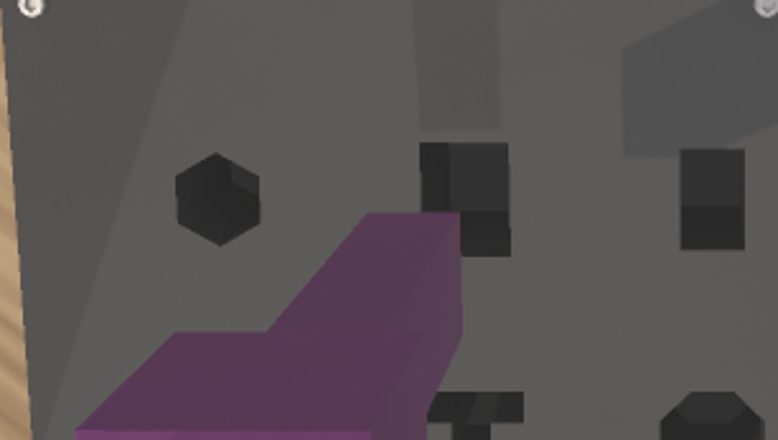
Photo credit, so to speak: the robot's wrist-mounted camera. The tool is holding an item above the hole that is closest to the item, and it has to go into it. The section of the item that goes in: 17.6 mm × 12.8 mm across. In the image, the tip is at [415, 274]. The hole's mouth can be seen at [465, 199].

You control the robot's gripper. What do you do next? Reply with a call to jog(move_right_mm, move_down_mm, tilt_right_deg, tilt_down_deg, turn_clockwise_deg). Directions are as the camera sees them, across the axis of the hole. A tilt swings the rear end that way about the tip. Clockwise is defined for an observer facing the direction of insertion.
jog(0.3, 0.7, 0, 0, 0)
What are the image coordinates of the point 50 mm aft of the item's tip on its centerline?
[341, 391]
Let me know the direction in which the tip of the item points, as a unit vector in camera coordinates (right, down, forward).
[0.00, -0.18, 0.98]
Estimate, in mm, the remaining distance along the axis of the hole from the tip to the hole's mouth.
Hard to tell when looking along the axis: about 27 to 57 mm. A look from the side would settle it.
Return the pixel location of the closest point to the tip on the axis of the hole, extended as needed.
[417, 279]
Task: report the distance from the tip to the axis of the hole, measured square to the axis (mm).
0.8 mm
